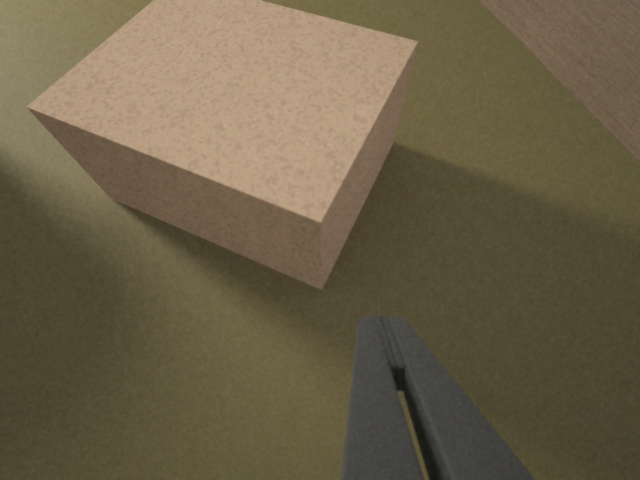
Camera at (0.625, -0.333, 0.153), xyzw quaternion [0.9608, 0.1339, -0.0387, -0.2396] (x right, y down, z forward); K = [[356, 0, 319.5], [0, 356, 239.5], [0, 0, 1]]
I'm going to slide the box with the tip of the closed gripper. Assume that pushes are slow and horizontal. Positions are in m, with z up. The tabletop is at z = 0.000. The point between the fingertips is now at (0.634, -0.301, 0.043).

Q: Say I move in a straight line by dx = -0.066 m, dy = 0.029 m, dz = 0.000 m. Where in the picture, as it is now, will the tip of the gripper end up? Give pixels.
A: (220, 202)

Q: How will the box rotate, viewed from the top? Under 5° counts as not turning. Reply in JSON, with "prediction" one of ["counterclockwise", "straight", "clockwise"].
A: {"prediction": "straight"}

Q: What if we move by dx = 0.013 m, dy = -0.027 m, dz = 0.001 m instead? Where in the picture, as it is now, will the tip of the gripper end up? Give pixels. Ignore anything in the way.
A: (407, 431)

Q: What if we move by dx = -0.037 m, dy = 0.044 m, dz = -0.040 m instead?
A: (311, 239)
